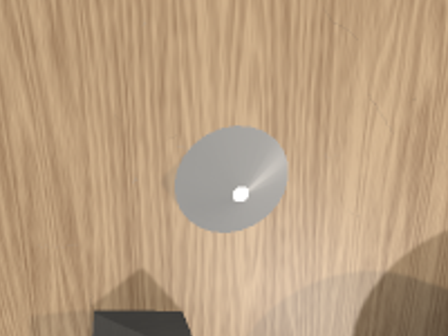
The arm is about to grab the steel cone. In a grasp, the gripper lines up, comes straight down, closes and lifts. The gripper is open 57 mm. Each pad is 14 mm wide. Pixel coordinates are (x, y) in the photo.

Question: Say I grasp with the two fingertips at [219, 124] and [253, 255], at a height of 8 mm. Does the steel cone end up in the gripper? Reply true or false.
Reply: false
